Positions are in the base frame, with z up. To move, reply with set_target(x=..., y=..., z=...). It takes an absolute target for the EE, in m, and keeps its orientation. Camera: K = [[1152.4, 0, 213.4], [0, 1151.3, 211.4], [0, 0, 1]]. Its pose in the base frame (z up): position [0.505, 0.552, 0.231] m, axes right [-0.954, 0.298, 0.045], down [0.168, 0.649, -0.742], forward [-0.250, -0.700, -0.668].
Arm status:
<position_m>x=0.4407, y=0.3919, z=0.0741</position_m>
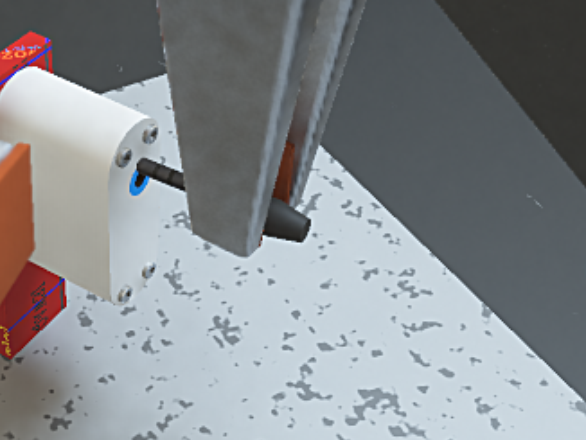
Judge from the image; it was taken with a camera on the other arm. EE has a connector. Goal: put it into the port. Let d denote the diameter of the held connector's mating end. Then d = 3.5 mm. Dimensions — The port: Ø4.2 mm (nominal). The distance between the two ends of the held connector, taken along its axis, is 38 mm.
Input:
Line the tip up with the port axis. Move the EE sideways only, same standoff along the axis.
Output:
set_target(x=0.4361, y=0.3881, z=0.0642)

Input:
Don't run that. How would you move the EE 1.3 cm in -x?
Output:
set_target(x=0.4277, y=0.3919, z=0.0741)
